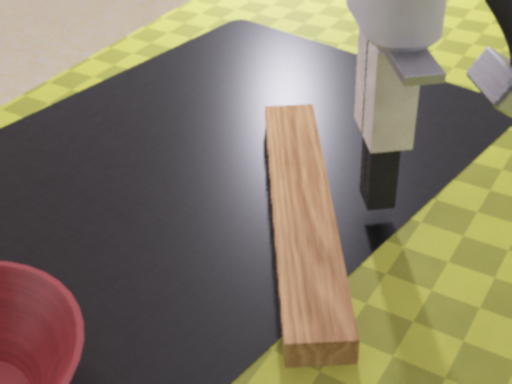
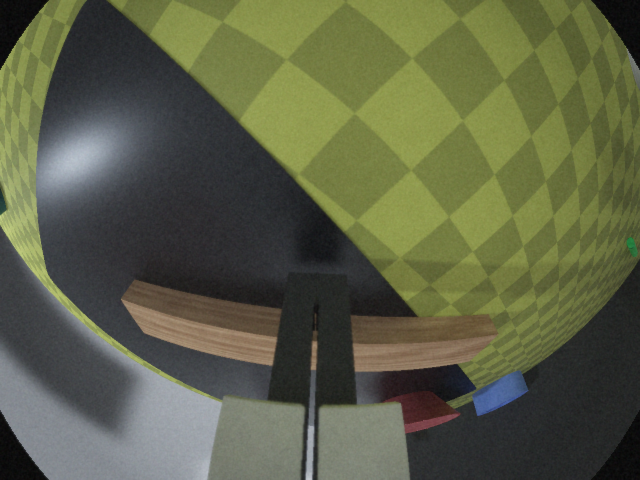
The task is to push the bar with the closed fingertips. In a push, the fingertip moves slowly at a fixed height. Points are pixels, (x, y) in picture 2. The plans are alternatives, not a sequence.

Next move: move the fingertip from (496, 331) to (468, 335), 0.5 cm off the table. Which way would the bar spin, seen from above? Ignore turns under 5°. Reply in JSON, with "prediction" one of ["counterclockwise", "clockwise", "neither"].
{"prediction": "neither"}

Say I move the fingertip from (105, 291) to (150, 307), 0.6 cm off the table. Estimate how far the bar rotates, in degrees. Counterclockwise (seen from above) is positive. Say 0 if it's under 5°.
0

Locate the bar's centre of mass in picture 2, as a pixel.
(314, 343)
